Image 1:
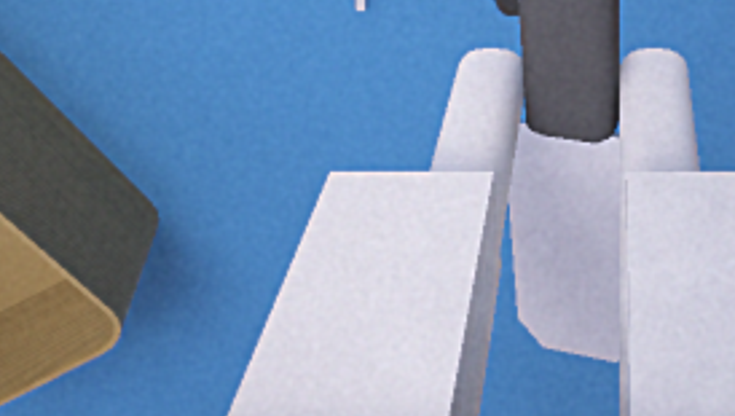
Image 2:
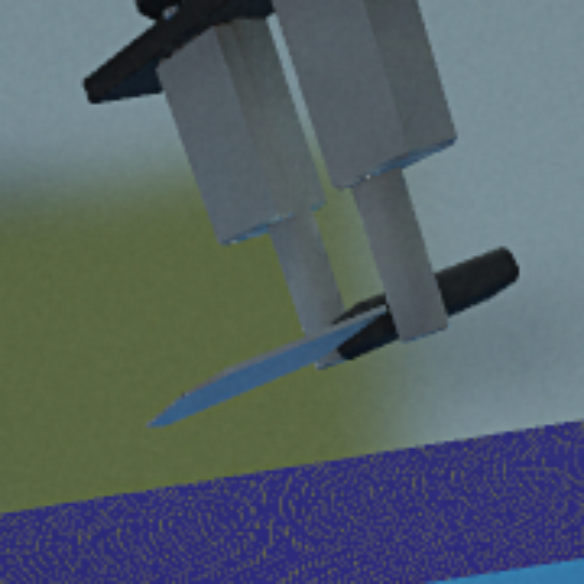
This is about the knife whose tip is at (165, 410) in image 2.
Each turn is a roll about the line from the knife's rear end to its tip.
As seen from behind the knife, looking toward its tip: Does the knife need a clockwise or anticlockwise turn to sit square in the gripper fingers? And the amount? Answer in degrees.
13.1° anticlockwise
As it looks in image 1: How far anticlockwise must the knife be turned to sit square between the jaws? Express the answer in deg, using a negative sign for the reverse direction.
+13.1
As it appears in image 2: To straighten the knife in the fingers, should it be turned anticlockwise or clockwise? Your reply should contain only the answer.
clockwise
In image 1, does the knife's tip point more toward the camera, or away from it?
away
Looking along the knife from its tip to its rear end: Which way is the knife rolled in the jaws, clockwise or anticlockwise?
anticlockwise
